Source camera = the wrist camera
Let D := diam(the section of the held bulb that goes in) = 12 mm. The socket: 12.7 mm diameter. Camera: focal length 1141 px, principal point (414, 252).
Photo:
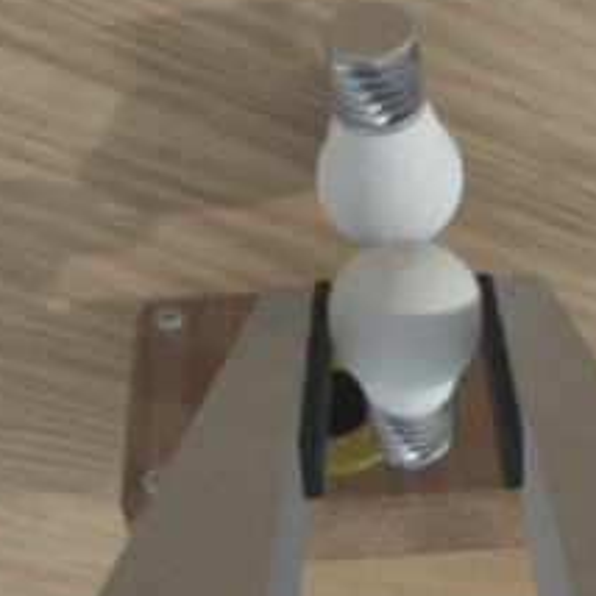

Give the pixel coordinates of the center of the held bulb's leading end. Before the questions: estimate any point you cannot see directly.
(410, 434)

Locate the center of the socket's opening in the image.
(331, 402)

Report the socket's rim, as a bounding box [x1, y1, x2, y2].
[288, 368, 373, 438]

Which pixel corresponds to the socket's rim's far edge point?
(333, 368)

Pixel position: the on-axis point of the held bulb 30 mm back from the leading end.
(404, 288)

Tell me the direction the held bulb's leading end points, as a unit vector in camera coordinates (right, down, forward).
[0.03, 0.72, 0.70]

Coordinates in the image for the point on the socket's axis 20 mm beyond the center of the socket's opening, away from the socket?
(330, 315)

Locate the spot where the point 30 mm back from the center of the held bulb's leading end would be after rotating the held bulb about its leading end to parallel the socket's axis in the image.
(421, 296)

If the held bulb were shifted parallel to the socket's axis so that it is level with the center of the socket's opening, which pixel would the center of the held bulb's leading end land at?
(410, 443)

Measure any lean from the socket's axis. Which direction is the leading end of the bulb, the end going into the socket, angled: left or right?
right

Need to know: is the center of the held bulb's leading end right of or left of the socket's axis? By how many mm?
right, 12 mm

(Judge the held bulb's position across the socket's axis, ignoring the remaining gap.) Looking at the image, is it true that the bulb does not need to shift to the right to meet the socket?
Yes

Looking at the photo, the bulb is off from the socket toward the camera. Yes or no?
Yes

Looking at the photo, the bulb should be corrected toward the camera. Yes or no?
No
